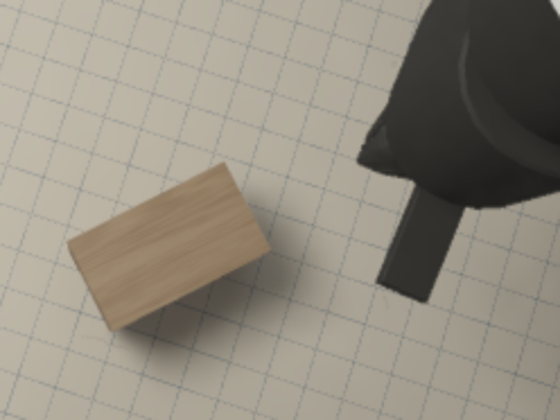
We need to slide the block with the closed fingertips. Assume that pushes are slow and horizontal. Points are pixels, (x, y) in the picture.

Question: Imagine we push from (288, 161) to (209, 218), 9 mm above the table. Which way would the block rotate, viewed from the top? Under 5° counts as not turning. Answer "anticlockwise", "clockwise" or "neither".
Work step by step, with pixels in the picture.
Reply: In the picture, it goes mostly left.
The center of mass is at (163, 250). Projected to the push's height, it's at (159, 254).
The push's line passes through the center of mass.
Pushing left, through the center of mass, slides it with almost no turn.
Answer: neither
